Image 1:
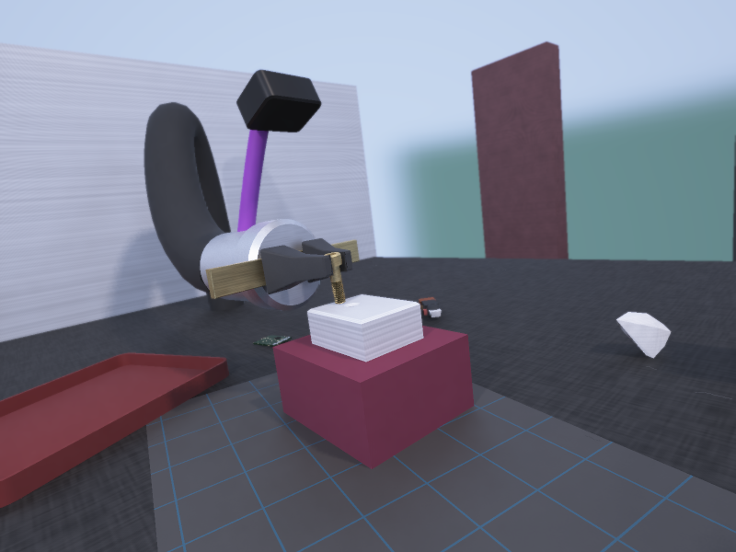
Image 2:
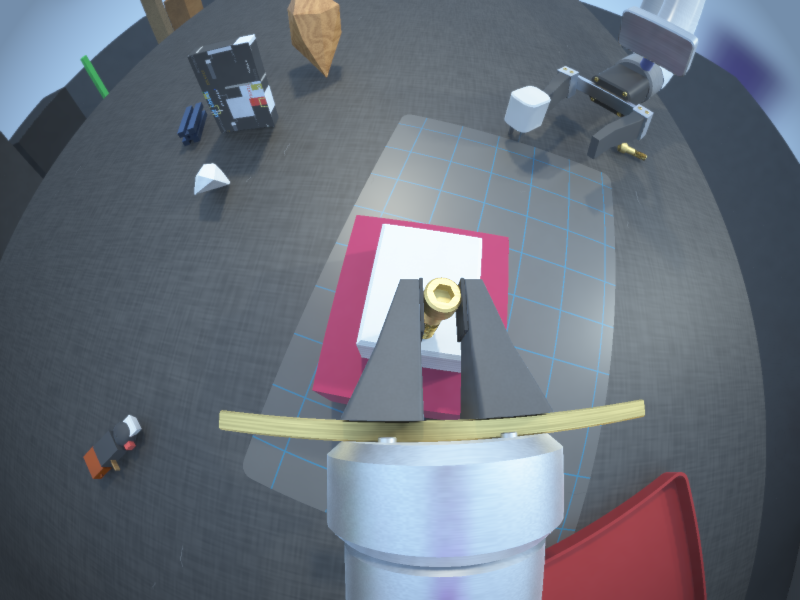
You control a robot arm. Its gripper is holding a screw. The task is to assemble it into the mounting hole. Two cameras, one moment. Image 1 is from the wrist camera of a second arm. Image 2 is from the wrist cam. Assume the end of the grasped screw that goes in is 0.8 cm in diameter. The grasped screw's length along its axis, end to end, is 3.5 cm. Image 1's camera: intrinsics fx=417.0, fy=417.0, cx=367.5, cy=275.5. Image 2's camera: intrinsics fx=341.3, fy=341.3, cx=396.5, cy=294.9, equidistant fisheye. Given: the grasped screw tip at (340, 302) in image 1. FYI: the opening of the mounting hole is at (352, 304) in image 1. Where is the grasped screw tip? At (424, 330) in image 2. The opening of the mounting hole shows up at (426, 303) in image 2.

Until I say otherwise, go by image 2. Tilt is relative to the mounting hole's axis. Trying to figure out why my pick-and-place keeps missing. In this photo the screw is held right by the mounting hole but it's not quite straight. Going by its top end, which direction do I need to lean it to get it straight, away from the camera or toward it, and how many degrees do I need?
Toward the camera, 3°
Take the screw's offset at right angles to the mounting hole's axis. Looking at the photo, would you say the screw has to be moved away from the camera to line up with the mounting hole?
Yes
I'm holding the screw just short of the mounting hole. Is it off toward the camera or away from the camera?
It's off toward the camera.
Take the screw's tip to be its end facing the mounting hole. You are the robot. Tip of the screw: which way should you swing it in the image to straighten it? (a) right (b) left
a
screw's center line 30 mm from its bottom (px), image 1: (332, 260)
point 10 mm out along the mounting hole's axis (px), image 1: (350, 290)
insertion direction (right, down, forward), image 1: [0.12, 0.98, 0.16]
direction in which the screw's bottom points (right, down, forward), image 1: [0.16, 0.95, 0.26]
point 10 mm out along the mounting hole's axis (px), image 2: (428, 293)
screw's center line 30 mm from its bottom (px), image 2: (440, 299)
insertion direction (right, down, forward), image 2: [0.00, 0.40, 0.92]
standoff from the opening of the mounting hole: 1 mm
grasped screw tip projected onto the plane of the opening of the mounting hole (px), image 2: (424, 331)
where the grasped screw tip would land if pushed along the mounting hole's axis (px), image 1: (340, 303)
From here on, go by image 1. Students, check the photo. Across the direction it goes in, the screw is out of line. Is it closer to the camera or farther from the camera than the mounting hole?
Farther
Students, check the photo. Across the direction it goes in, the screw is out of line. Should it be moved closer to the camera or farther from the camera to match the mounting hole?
Closer
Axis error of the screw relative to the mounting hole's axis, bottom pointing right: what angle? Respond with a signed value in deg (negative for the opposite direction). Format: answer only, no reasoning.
+3
